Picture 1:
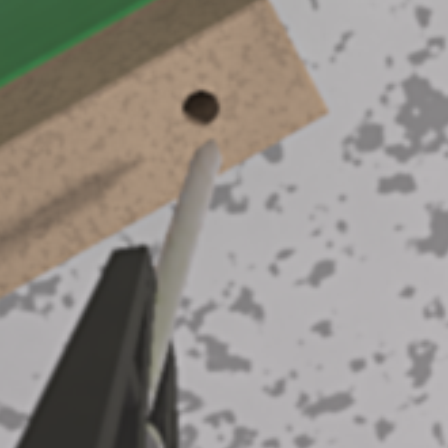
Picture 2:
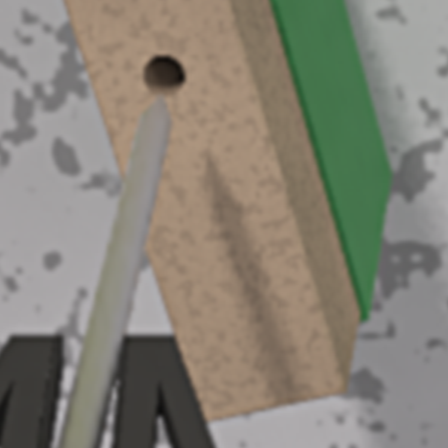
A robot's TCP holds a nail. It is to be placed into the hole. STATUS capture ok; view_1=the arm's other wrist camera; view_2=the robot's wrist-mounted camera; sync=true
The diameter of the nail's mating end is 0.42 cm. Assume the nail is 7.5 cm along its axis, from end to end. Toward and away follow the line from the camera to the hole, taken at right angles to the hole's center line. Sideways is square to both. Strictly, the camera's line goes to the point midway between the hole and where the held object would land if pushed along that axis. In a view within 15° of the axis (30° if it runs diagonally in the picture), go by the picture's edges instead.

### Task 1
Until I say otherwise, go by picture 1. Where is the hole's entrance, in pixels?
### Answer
(201, 108)
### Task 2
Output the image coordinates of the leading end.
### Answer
(212, 139)
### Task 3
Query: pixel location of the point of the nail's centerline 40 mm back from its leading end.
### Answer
(169, 278)
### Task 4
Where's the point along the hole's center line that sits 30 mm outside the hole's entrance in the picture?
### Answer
(231, 177)
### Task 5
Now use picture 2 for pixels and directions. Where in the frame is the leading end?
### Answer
(161, 96)
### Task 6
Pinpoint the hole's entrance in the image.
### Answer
(164, 75)
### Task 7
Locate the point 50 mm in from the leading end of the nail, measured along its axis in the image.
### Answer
(101, 351)
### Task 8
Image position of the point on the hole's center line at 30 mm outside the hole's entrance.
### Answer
(118, 139)
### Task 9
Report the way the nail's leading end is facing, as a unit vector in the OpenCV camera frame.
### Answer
[0.09, -0.61, 0.79]
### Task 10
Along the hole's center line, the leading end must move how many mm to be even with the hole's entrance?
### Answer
10.3 mm
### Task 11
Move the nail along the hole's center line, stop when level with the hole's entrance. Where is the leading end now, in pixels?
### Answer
(175, 76)
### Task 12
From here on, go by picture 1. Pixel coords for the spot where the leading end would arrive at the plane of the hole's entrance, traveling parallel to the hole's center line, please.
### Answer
(203, 117)
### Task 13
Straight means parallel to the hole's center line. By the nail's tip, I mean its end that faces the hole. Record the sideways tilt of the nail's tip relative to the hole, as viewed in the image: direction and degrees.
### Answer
Right, 17°
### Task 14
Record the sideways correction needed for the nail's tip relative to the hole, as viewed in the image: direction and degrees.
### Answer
Left, 17°
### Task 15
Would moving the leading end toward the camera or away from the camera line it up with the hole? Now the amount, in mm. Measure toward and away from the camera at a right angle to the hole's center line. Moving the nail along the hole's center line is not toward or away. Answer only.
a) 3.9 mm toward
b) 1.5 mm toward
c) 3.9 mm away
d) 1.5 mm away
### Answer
b
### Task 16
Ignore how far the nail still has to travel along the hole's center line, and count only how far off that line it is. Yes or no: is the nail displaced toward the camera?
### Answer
No
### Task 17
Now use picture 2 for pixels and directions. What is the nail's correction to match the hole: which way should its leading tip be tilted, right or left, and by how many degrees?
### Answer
Right, 2 degrees
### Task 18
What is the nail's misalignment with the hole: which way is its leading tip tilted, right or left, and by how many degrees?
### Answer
Left, 2 degrees
